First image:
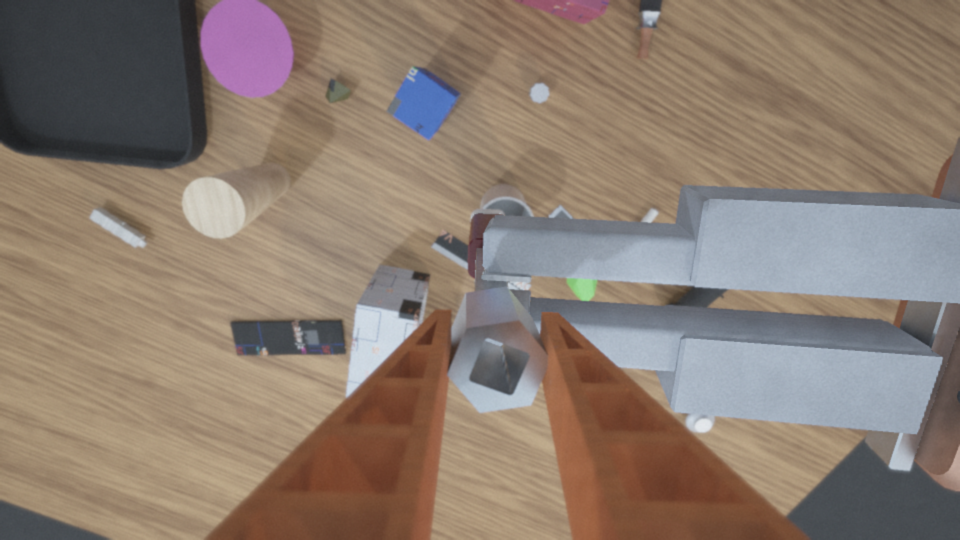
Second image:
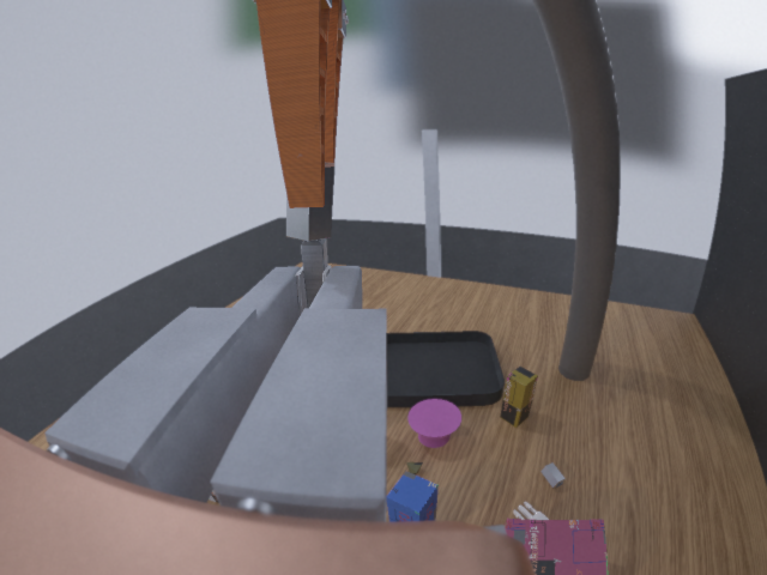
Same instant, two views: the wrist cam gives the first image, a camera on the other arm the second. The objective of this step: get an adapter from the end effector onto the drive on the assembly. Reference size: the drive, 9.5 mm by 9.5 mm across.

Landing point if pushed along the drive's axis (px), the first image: (491, 319)
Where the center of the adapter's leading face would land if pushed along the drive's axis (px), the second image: (309, 238)
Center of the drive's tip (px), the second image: (313, 237)
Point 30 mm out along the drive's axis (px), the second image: (308, 167)
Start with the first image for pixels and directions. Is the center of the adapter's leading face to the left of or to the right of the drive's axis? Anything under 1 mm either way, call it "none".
none
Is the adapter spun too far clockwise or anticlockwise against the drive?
clockwise
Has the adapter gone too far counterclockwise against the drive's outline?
No
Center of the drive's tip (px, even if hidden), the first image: (491, 314)
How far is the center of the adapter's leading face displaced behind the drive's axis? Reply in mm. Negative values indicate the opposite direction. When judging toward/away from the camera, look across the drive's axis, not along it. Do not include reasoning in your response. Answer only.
1.6
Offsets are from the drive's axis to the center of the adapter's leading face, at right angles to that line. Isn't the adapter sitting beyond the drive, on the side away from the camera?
Yes
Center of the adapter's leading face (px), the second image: (309, 232)
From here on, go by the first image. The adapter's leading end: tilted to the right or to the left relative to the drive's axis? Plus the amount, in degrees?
2° left
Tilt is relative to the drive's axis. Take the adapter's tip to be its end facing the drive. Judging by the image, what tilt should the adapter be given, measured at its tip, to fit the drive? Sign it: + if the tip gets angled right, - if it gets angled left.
2°
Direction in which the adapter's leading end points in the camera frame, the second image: [-0.10, 0.88, 0.46]
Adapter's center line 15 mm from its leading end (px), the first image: (494, 343)
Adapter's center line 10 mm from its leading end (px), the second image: (309, 210)
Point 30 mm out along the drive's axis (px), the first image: (493, 370)
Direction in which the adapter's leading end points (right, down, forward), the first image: [-0.02, -0.20, 0.98]
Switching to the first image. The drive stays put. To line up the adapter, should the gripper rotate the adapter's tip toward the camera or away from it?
Rotate the tip 6° toward the camera.
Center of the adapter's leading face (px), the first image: (491, 323)
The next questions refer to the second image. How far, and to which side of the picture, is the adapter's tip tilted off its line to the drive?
6° to the left
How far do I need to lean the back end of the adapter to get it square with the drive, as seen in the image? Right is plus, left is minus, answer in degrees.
-6°
